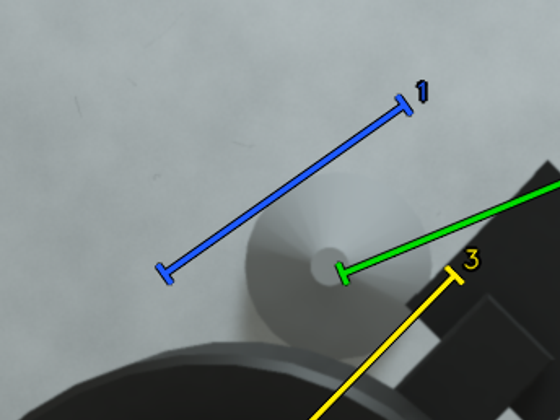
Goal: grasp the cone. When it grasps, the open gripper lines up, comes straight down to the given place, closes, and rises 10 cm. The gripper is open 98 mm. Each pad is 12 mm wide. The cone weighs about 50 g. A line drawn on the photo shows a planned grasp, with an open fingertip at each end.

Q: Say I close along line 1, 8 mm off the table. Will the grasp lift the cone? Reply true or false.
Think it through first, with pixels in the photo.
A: Open fingertips: [164, 274] and [404, 105]
Way in: clear.
The fingers overlap it by 3 mm from their tips.
They meet a corner or a slope.
That's too steep for friction to hold.
Answer: false
